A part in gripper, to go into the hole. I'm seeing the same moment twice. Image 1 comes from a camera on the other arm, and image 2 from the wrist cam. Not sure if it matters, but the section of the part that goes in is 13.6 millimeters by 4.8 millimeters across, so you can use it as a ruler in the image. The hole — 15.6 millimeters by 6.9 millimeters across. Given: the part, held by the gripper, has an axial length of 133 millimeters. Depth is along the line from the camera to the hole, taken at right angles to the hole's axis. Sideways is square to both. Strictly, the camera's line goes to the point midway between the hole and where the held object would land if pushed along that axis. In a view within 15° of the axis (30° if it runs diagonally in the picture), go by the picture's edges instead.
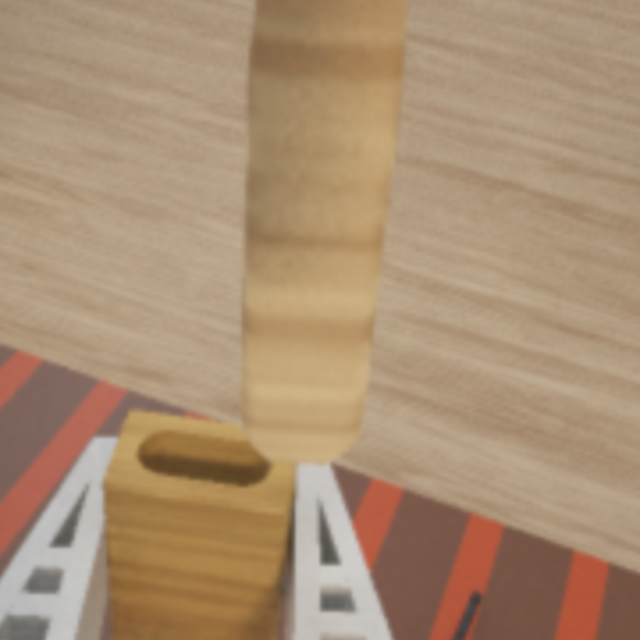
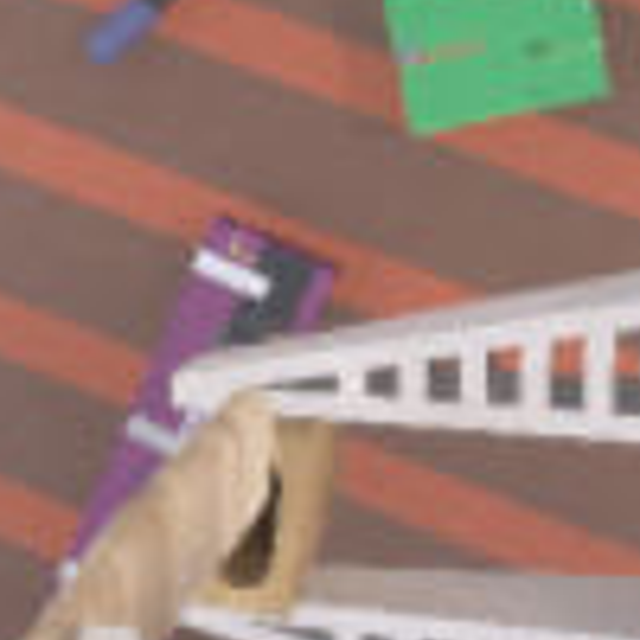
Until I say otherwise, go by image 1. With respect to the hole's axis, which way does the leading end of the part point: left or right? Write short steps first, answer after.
Leading end at [298, 454]
30 mm back along its center line: [315, 225]
If it were straight, that would be at [323, 239]
The difference has a component of 8.6 px left
At about 10.56 px/mm, that's 8.6 / 10.56 = 0.8 mm
Its tail end leans asin(0.8 / 30) = 2° that way, so its leading end points right
Answer: Right
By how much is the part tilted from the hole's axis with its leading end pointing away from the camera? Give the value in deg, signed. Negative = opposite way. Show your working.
If it were straight, the part would be seen about 42° from end-on
It's seen about 46° from end-on
Its tail end leans 46 - 42 = 4° farther from the camera, so its leading end points closer to the camera
Answer: -4
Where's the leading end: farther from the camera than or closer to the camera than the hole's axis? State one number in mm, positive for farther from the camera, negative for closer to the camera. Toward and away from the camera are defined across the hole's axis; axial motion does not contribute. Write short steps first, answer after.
Image 1: leading end at [298, 454], hole at [204, 457]
Image 2: leading end at [256, 438], hole at [246, 523]
Let g be the gap along the axis, d the offset away from image 1's camera, and s the offset to the right in image 1
s ≈ 10.6 mm
In image 1 it looks 0.5 mm out along the axis: 0.66 g + 0.75 d - 0.05 s = 0.5
In image 2 it looks -3.3 mm across the axis (right is positive): -0.9 d - 0.44 s = -3.3
Solving: g = 3.3 mm, d = -1.5 mm
Answer: -1.5
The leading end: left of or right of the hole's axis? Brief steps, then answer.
Leading end at [298, 454], hole at [204, 457]
Gap along the axis ≈ 3.3 mm
Pushed straight in, it lands at [296, 474]
Its miss has a component of 92.5 px right
Scale that way ≈ 8.7 px/mm
Offset = 92.5 / 8.7 = 10.6 mm
Answer: Right
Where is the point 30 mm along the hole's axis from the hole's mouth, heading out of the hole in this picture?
[210, 249]
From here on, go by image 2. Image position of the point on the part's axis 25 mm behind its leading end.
[200, 505]
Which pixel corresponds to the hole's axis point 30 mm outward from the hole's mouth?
[201, 611]
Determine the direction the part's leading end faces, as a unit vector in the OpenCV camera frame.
[0.26, -0.18, 0.95]
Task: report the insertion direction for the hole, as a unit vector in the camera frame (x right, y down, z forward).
[0.18, -0.16, 0.97]
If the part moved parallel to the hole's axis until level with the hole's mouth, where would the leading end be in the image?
[260, 431]
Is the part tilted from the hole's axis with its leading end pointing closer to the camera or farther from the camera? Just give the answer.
Closer
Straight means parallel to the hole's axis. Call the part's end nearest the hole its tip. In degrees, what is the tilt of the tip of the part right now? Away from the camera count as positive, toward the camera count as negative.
-3°
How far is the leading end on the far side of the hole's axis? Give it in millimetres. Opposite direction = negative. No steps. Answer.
-10.1
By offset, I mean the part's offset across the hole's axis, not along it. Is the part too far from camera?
No
